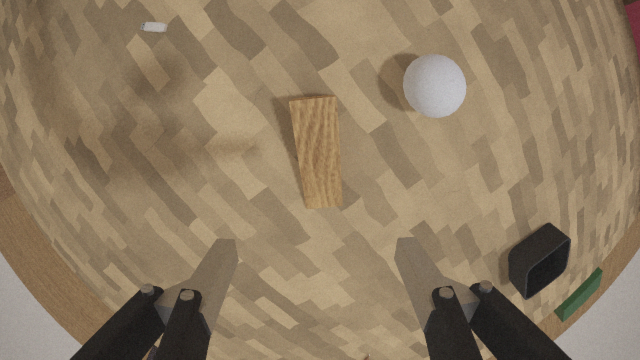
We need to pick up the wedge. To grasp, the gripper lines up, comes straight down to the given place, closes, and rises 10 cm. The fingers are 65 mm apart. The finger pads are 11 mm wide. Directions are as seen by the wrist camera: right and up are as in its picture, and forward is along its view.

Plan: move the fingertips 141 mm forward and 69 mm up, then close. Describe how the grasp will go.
It's held firmly, and lifts cleanly.

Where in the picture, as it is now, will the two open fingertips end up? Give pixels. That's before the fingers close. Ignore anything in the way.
(284, 137) and (352, 137)

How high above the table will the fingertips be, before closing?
11 mm

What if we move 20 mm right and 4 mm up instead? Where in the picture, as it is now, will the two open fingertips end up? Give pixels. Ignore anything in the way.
(283, 242) and (439, 236)

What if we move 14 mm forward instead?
(246, 242) and (387, 241)

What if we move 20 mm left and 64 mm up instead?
(195, 98) and (346, 92)
